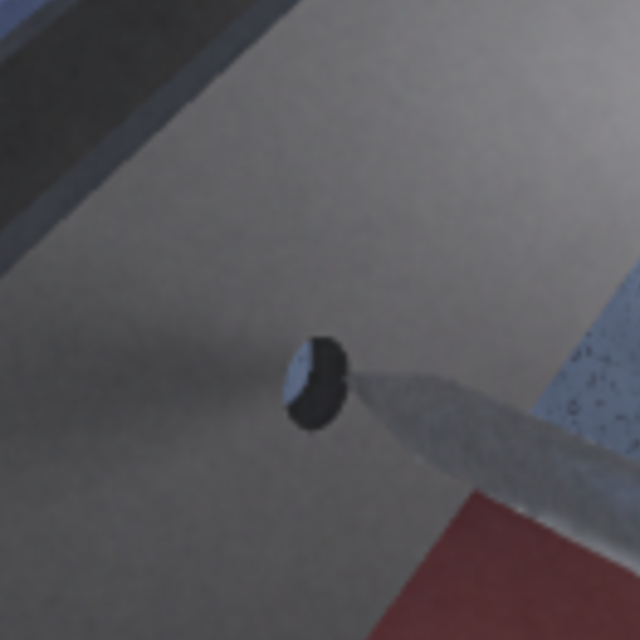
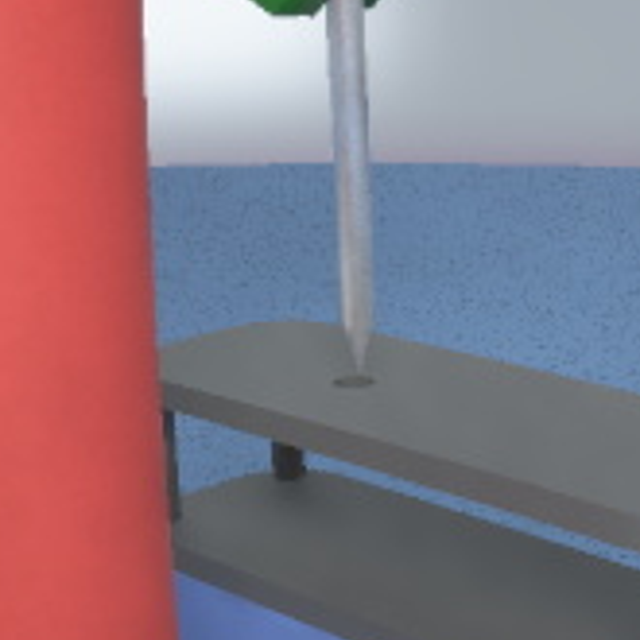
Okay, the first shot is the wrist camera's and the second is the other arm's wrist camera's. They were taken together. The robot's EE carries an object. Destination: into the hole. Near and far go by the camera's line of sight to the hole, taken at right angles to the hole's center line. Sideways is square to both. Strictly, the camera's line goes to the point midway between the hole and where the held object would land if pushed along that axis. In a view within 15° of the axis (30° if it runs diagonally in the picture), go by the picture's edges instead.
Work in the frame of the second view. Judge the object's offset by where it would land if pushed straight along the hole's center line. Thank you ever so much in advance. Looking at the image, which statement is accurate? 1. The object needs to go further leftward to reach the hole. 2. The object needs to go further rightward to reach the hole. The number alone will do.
1
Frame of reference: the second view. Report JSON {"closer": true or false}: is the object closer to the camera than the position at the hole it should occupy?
{"closer": true}
